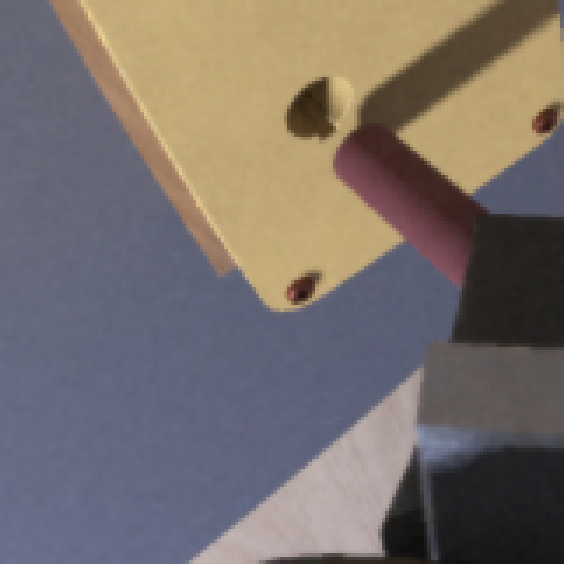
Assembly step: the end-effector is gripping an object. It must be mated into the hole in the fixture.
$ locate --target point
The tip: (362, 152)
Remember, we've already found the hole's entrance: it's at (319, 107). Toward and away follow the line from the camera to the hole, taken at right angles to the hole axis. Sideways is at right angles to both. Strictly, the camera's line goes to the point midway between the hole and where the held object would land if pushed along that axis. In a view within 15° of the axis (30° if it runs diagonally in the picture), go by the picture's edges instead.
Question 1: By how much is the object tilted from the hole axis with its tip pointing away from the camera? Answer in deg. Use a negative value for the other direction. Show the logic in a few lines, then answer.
Tip at (362, 152)
10 mm back along its center line: (410, 194)
If it were straight, that would be at (405, 201)
The difference has a component of 1.5 px toward the camera
At about 4.34 px/mm, that's 1.5 / 4.34 = 0.3 mm
Its back end leans asin(0.3 / 10) = 2° that way, so its tip points away from the camera
So: +2
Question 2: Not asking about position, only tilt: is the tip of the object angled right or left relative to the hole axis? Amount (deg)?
Left, 6°
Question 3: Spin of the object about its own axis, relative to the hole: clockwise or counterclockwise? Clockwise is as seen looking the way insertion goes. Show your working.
Across its tip, its midline runs from (333, 168) to (389, 136)
Matched to the hole, that would run from (335, 173) to (388, 131)
So it's rolled about 12° clockwise
So: Clockwise
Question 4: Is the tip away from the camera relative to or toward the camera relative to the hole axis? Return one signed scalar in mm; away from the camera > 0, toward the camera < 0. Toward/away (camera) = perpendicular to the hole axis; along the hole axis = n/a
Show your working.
Tip at (362, 152), hole at (319, 107)
Gap along the axis ≈ 3.8 mm
Pushed straight in, it lands at (346, 134)
Its miss has a component of 37.9 px away from the camera
Scale that way ≈ 4.81 px/mm
Offset = 37.9 / 4.81 = 7.9 mm
So: +7.9
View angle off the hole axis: 51°
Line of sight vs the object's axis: 52°
